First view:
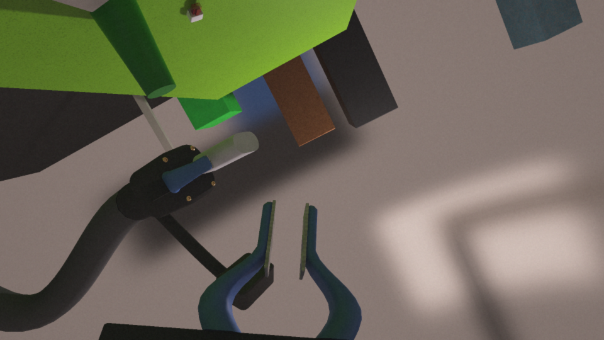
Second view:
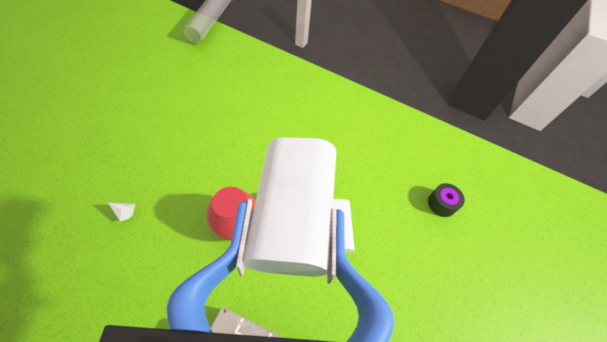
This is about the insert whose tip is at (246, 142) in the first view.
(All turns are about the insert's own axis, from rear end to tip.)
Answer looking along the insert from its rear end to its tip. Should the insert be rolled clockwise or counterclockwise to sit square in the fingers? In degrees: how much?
Clockwise, 10.0°

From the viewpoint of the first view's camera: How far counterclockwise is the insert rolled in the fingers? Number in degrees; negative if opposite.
-10.0

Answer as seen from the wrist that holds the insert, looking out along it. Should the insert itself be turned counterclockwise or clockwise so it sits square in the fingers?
Clockwise

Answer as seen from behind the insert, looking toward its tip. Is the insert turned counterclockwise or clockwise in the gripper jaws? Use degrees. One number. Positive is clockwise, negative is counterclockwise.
-10.0
